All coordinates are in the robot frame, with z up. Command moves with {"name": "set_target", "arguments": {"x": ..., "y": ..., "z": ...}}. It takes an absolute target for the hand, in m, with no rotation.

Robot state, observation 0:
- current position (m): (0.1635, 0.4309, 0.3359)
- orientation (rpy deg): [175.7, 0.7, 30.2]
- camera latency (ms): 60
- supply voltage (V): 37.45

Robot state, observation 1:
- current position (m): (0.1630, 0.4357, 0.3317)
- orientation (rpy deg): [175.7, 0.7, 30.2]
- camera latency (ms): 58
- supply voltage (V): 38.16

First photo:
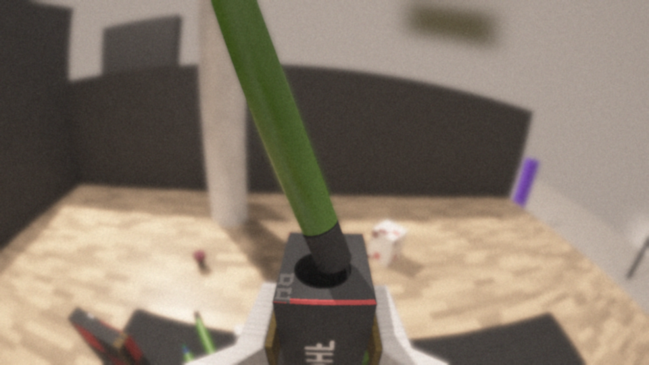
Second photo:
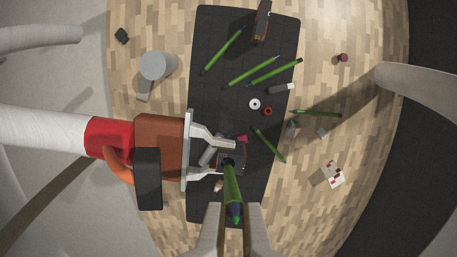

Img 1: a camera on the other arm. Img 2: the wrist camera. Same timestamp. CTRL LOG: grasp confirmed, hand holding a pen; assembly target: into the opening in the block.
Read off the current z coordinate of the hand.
0.3317 m
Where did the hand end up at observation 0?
(0.1635, 0.4309, 0.3359)
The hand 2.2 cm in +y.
{"name": "set_target", "arguments": {"x": 0.1630, "y": 0.4577, "z": 0.3317}}
